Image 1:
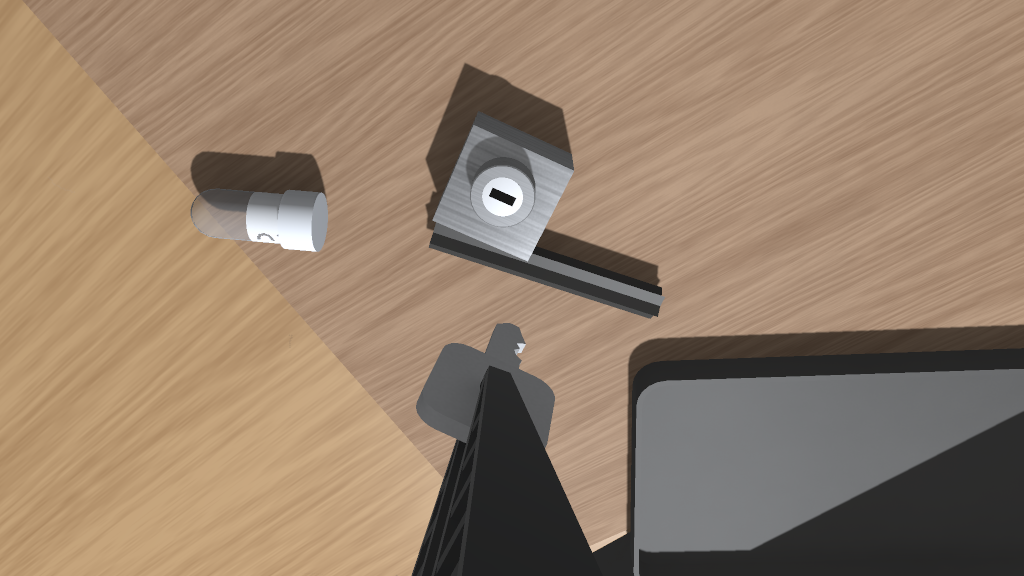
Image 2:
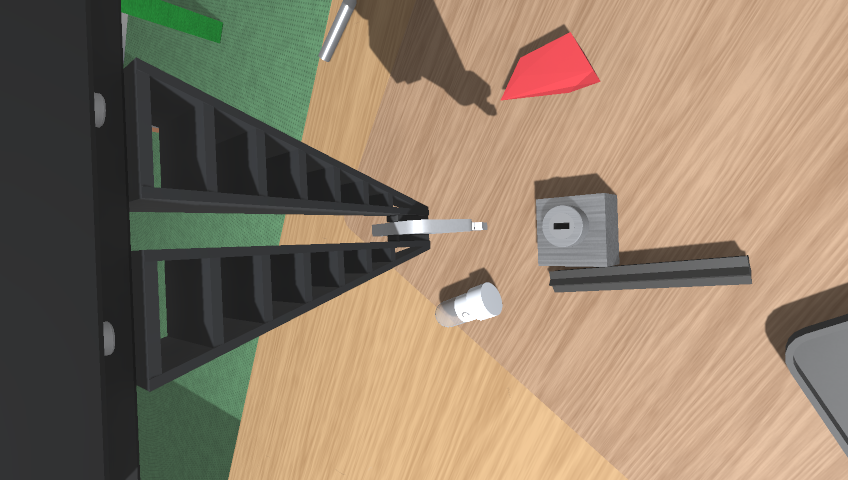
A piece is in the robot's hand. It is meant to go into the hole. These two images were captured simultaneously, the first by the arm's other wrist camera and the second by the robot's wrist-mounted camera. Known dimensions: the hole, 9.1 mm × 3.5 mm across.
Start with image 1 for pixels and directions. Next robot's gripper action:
Swing the piece's rear end 7° right, pivoting on its tip. Shift the piece 6.9 mm left and 2.7 mm to the near side. Then guide it straight in.
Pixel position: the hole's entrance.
x=502, y=197
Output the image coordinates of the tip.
x=512, y=329
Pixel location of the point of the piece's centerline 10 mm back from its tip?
x=506, y=349
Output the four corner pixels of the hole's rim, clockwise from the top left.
x=492, y=187, x=516, y=198, x=512, y=206, x=488, y=196
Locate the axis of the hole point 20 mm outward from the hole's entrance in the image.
x=499, y=217
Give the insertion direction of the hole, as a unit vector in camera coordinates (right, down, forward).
[0.03, -0.45, 0.89]
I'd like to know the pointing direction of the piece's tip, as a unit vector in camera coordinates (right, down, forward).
[0.15, -0.41, 0.90]
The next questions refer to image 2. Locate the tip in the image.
x=484, y=226
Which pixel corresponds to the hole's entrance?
x=561, y=226
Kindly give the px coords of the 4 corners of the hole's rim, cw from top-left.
x=553, y=223, x=569, y=222, x=569, y=228, x=553, y=229
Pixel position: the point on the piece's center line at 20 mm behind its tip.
x=447, y=227
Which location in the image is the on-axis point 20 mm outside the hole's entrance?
x=545, y=226
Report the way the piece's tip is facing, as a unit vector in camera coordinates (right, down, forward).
[0.74, -0.04, 0.67]
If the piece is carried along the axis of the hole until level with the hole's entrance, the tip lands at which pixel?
x=574, y=226
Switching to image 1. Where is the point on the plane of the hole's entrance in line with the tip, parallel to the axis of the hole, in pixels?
x=521, y=206
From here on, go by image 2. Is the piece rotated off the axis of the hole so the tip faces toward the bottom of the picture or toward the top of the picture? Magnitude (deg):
1° up
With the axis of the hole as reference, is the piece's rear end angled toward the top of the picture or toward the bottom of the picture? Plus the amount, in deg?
1° down
